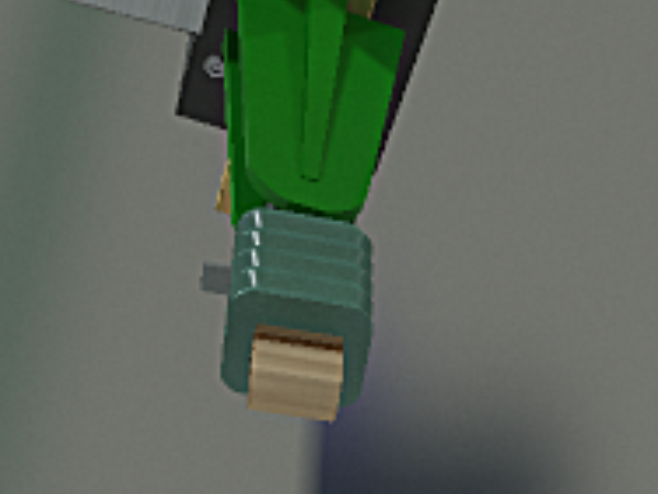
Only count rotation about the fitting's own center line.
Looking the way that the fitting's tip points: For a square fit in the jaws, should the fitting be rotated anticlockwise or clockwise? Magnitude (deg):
anticlockwise, 7.3 deg
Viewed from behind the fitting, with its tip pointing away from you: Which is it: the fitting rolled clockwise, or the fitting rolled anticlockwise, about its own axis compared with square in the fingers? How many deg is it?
clockwise, 7.3 deg
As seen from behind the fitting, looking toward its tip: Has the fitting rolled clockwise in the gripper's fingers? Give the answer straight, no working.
yes
